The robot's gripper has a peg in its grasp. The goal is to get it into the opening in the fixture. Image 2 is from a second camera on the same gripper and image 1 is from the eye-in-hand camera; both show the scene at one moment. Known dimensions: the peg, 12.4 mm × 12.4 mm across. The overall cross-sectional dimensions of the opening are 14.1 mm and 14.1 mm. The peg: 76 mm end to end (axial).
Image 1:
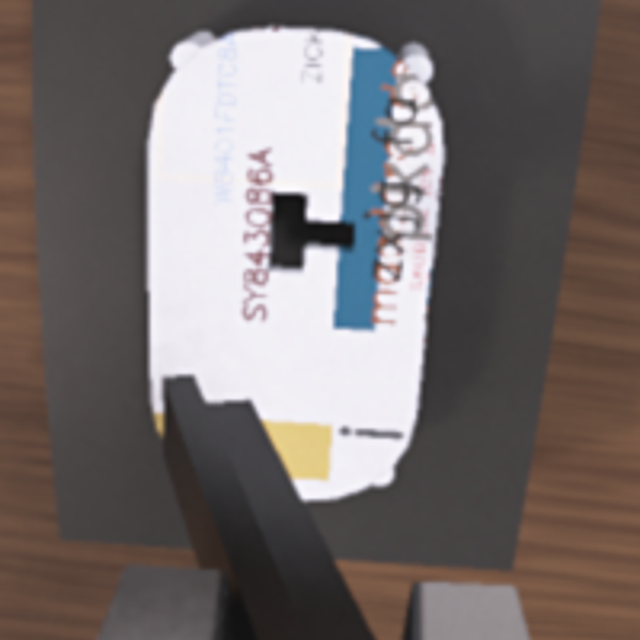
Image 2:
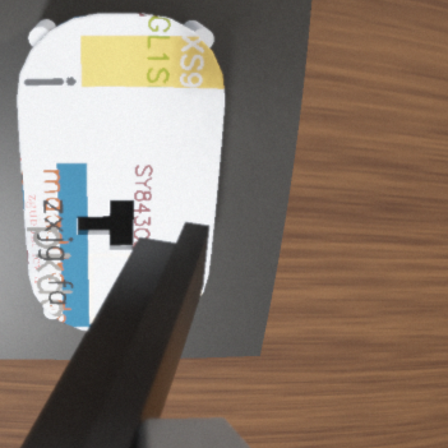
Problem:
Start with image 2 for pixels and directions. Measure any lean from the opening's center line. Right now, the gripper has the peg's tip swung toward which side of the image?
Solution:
Right

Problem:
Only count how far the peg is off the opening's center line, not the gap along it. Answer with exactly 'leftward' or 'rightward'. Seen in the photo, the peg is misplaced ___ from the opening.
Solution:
rightward

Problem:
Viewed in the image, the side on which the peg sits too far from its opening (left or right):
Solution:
Right

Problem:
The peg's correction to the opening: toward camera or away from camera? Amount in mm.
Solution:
Away from camera, 13.0 mm.

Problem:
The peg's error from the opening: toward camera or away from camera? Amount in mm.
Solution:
Toward camera, 13.0 mm.
